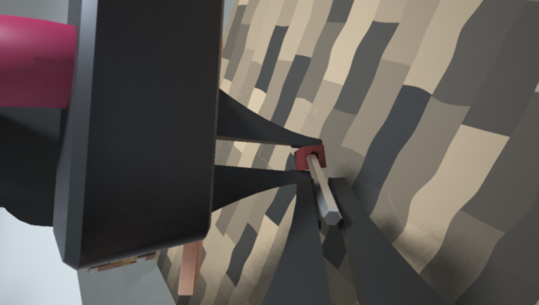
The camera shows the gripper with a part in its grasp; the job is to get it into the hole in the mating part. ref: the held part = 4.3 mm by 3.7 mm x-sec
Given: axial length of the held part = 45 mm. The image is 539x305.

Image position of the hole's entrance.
(314, 156)
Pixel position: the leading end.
(311, 158)
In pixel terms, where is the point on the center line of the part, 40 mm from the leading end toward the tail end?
(328, 207)
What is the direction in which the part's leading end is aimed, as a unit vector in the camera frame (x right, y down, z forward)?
[0.07, -0.26, 0.96]
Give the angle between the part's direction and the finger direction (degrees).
22°
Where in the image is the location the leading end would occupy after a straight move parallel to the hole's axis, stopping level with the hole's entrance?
(311, 158)
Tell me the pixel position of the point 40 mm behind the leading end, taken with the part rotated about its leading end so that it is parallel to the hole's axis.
(350, 146)
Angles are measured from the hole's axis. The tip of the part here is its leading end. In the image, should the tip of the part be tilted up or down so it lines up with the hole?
down
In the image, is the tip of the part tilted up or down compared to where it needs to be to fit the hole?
up
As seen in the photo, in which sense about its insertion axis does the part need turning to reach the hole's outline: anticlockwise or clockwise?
clockwise
